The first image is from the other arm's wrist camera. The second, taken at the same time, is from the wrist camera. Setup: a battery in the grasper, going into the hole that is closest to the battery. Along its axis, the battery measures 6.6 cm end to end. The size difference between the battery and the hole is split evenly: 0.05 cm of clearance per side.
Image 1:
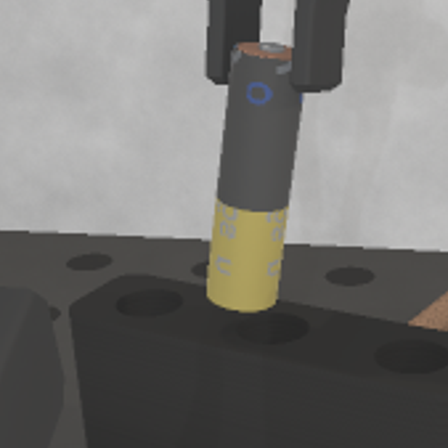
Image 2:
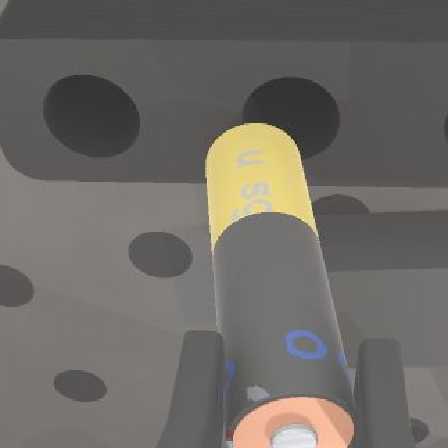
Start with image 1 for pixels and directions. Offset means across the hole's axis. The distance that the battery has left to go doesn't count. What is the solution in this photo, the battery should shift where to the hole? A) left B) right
B

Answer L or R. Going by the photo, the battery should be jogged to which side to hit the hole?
R

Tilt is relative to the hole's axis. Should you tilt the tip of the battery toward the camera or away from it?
toward

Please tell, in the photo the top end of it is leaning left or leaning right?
right
